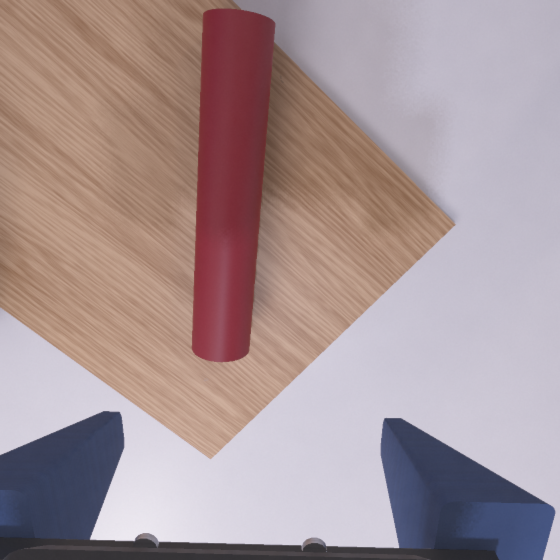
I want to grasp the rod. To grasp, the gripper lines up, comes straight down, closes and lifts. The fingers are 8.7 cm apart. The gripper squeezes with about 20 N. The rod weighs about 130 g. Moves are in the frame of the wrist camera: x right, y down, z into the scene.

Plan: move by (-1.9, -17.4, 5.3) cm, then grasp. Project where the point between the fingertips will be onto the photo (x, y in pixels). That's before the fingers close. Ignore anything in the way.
(218, 14)

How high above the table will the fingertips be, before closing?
1.5 cm

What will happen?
It's held firmly, and lifts cleanly.
